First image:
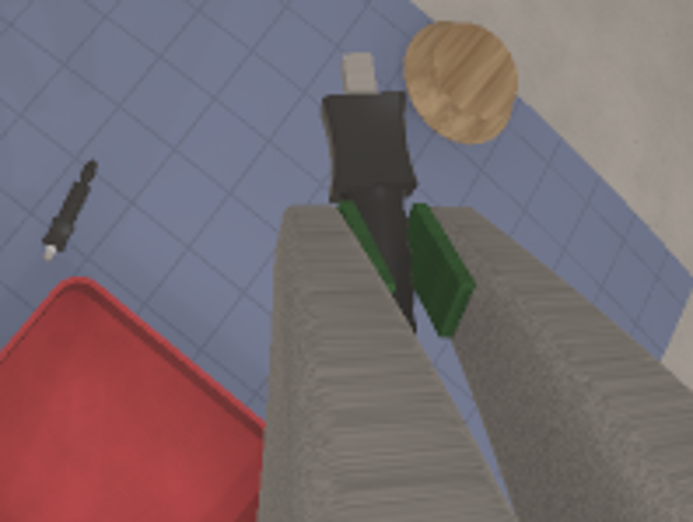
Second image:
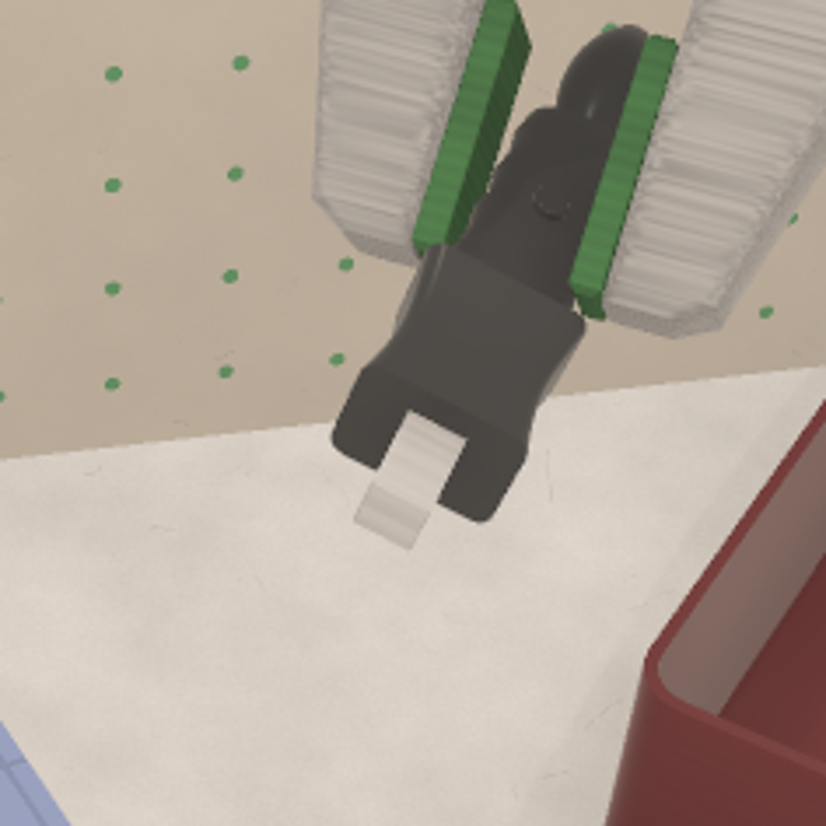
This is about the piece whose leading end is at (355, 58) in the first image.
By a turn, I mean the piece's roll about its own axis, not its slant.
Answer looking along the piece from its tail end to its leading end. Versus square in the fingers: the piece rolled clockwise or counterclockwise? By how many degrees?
Counterclockwise, 16 degrees
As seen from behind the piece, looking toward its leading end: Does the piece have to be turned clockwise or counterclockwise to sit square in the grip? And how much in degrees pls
Clockwise, 16 degrees
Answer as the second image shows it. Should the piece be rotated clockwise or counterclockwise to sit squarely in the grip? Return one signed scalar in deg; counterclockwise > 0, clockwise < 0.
16
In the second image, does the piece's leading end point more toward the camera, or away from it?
Toward
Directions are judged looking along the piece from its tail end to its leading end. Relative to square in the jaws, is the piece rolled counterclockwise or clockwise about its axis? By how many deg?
Counterclockwise, 16 degrees
